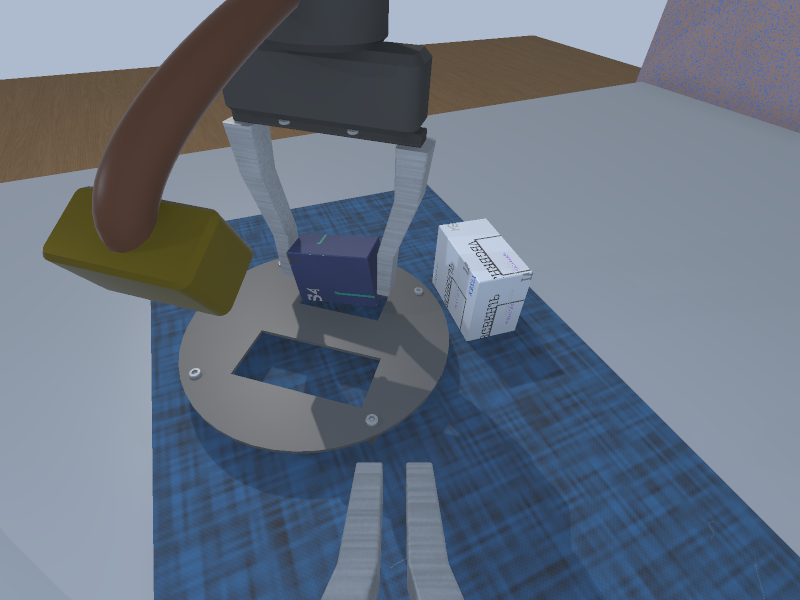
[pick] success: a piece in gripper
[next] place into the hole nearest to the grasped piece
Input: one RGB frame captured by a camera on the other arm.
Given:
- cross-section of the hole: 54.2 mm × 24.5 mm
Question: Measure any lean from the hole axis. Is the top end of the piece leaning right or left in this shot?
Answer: Left.
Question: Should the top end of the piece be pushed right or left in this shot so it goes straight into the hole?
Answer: Right.
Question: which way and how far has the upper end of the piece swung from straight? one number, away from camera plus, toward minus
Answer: +3°
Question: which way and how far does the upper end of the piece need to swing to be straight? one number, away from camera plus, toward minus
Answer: -3°
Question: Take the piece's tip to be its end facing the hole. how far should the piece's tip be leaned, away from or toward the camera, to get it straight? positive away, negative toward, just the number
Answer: +3°
